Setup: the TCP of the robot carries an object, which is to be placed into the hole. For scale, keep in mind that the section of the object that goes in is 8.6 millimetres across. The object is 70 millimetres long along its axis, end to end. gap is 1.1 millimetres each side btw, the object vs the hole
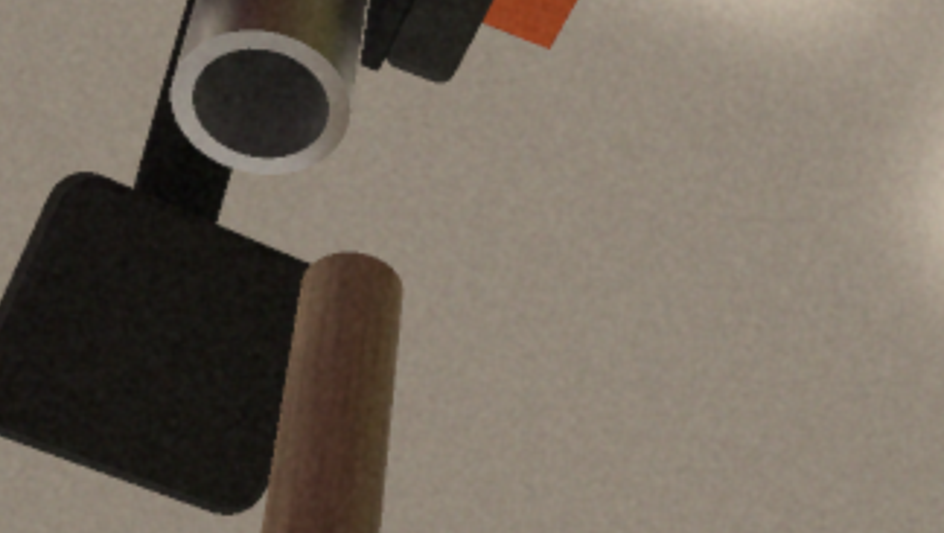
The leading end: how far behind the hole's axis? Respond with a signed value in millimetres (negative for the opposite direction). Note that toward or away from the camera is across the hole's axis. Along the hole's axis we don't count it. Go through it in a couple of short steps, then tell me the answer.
Leading end at (352, 290), hole at (261, 104)
Gap along the axis ≈ 2.4 mm
Pushed straight in, it lands at (354, 271)
Its miss has a component of 148.4 px away from the viewer
Scale that way ≈ 9.34 px/mm
Offset = 148.4 / 9.34 = 15.9 mm
Answer: +15.9
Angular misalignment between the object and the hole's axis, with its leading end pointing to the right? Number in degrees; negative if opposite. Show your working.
Leading end at (352, 290)
20 mm back along its center line: (329, 466)
If it were straight, that would be at (329, 466)
The difference has a component of 0.0 px to the left
At about 13.27 px/mm, that's 0.0 / 13.27 = 0.0 mm
Its back end leans asin(0.0 / 20) = 0° that way
Answer: 0
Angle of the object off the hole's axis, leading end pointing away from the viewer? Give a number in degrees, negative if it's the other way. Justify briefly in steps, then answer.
If it were straight, the object would be seen about 43° from end-on
It's seen about 43° from end-on
Its back end leans 43 - 43 = 0°
Answer: 0
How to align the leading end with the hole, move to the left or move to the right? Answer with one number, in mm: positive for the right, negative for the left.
-9.8
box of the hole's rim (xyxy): [192, 48, 329, 158]
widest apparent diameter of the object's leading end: 102 px
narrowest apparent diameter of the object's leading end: 74 px
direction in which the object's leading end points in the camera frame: [-0.02, -0.64, 0.76]
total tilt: 0°
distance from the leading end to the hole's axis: 18.7 mm
